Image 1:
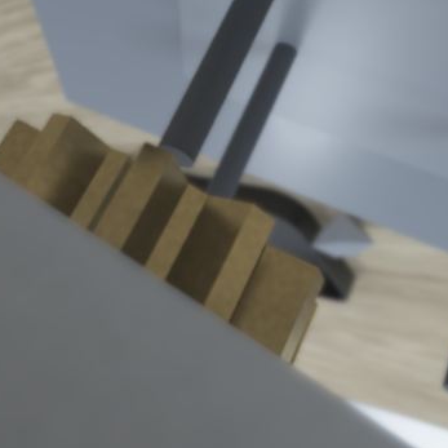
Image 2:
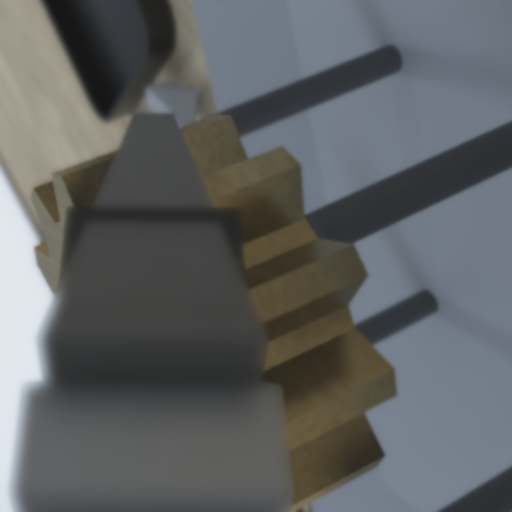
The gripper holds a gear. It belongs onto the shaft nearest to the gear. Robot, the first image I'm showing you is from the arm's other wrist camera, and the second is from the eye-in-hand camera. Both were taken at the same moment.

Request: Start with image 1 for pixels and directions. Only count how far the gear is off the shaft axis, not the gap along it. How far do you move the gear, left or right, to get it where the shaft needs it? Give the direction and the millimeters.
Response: 1.8 mm left
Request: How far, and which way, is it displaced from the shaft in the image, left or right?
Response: 1.8 mm right
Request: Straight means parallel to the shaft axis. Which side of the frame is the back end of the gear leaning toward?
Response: Left
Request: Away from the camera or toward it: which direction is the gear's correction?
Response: Away from the camera.
